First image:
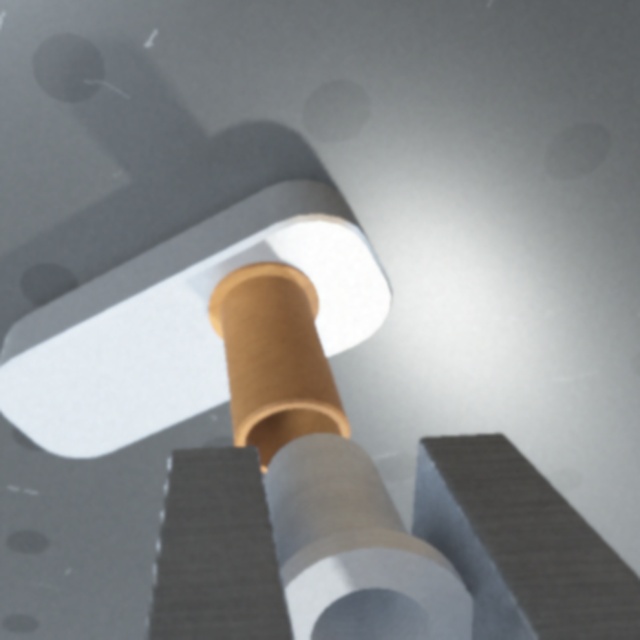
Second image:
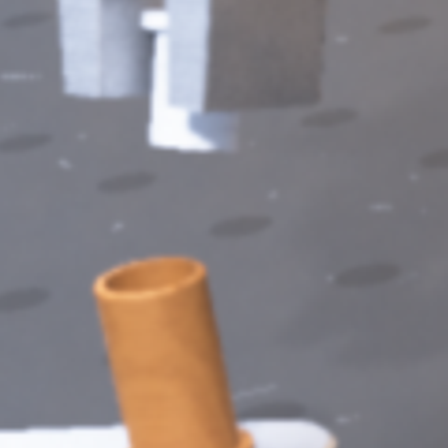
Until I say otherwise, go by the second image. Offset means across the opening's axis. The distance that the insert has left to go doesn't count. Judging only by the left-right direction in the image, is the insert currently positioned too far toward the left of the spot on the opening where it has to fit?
No
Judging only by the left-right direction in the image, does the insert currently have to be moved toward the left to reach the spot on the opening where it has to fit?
Yes
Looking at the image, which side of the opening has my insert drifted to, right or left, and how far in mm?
Right, 10 mm
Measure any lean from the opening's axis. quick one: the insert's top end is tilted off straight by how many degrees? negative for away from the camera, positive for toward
-14°
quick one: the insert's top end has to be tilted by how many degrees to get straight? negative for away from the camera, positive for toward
+14°
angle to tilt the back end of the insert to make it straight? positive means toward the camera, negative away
+14°
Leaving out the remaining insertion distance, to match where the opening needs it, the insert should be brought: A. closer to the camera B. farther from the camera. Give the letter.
A
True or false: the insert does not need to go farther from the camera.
True
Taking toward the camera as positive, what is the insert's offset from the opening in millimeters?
-8 mm
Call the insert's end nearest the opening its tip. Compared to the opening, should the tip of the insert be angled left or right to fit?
Right.
